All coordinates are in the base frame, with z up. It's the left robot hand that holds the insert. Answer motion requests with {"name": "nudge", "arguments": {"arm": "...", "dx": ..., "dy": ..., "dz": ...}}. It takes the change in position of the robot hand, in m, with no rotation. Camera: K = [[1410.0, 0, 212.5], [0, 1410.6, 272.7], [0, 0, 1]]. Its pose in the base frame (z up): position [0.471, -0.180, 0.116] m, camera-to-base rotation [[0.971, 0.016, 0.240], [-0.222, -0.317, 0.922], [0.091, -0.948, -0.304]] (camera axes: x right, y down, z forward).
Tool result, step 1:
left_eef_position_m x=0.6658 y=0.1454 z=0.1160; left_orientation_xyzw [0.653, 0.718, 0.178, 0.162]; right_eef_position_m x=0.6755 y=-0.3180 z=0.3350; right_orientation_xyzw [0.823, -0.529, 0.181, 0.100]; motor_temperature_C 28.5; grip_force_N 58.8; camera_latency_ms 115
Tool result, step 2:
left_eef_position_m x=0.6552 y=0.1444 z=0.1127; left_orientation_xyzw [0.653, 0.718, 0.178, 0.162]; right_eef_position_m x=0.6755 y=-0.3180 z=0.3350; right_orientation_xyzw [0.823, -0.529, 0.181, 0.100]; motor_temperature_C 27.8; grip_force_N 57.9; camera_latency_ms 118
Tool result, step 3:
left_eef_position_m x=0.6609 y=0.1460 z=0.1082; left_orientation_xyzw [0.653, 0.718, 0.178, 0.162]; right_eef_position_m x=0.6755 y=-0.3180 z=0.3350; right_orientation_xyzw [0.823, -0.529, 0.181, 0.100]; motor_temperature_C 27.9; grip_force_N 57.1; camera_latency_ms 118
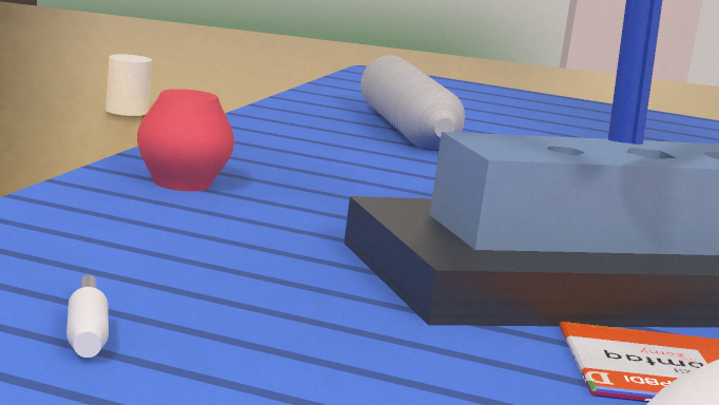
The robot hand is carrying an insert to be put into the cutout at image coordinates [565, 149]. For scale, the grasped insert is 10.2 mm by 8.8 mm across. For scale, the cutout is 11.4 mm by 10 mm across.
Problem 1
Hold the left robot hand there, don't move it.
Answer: {"name": "nudge", "arguments": {"arm": "left", "dx": 0.0000, "dy": 0.0000, "dz": 0.0000}}
